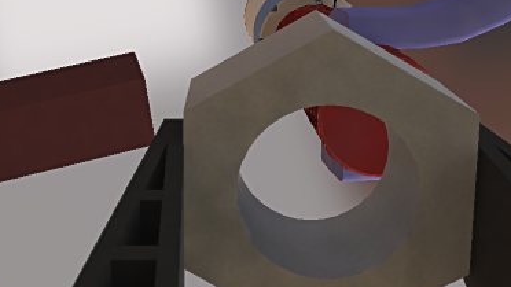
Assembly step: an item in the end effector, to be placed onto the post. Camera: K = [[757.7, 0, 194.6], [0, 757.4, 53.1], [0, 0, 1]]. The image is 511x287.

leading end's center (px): (311, 147)
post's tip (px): (381, 117)
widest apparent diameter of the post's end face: 120 px
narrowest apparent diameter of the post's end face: 113 px
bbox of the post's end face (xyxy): [322, 59, 441, 174]
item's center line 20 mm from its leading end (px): (327, 192)
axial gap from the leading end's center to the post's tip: 17 mm
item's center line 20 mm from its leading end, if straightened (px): (334, 192)

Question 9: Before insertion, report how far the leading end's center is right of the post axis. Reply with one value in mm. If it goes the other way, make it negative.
-15
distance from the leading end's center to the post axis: 15 mm
